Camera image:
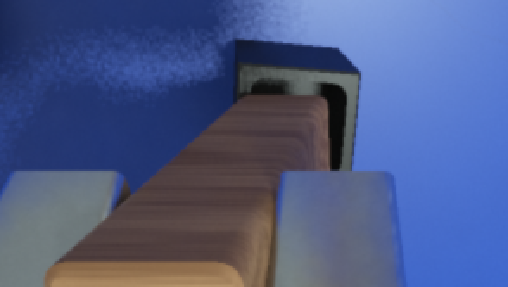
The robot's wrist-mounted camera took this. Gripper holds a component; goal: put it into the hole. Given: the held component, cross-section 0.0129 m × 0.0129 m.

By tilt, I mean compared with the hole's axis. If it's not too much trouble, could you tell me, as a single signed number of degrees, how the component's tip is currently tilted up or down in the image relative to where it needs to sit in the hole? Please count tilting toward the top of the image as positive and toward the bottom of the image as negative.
-2.2°
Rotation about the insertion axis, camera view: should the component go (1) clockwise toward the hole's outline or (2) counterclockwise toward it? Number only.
1
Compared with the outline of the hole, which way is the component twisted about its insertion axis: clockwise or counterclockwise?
It's twisted counterclockwise.
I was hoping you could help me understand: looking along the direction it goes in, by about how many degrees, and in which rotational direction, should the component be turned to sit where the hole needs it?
6.2° clockwise
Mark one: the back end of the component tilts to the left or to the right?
left
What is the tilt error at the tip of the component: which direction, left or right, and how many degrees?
Right, 11.1°
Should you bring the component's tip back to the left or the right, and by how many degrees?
The left, 11.1°
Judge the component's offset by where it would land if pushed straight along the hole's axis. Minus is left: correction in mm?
2.2 mm
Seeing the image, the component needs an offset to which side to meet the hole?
The right
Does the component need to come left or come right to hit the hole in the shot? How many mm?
Right, 2.2 mm
